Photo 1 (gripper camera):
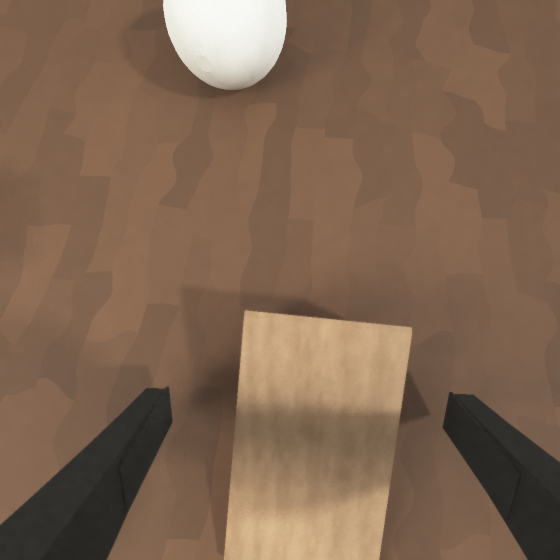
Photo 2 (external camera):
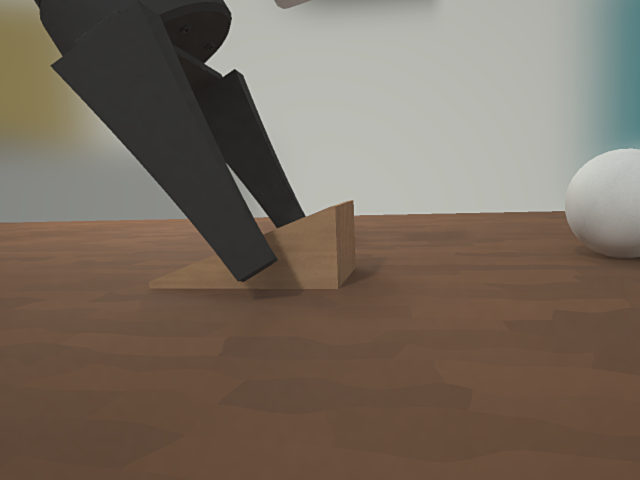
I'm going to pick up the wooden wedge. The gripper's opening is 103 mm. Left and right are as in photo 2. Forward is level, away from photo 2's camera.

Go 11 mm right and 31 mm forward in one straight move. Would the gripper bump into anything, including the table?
Yes.
